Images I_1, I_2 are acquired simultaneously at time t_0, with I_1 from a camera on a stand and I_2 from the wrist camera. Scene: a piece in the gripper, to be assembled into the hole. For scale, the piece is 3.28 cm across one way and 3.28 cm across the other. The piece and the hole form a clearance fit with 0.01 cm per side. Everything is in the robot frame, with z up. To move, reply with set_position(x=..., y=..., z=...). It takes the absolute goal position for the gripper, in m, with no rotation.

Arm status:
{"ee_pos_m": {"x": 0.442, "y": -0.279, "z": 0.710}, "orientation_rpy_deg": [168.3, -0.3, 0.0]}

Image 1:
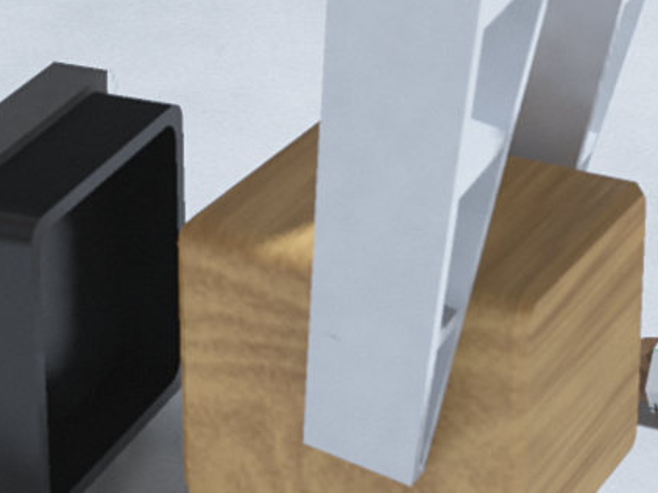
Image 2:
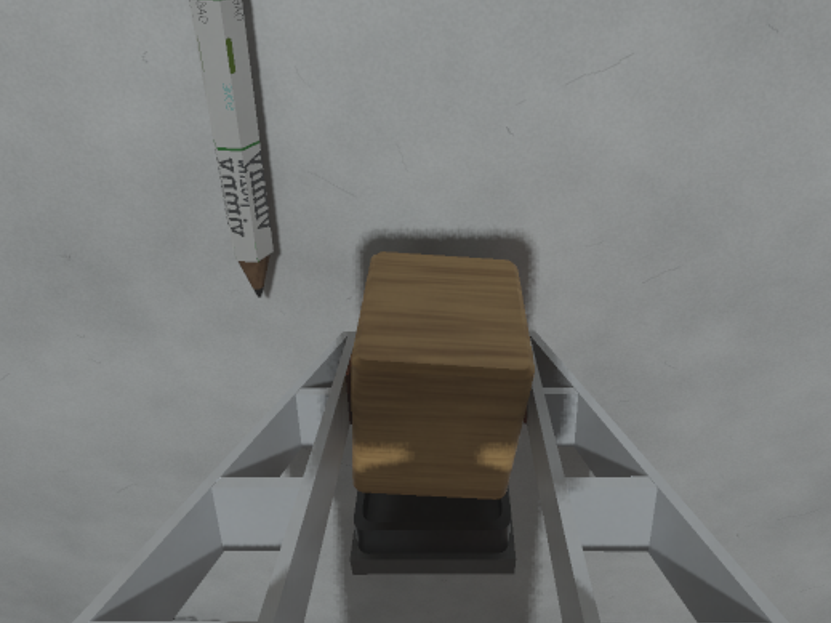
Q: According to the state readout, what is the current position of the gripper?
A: {"x": 0.442, "y": -0.279, "z": 0.710}

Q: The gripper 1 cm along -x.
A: set_position(x=0.432, y=-0.279, z=0.710)
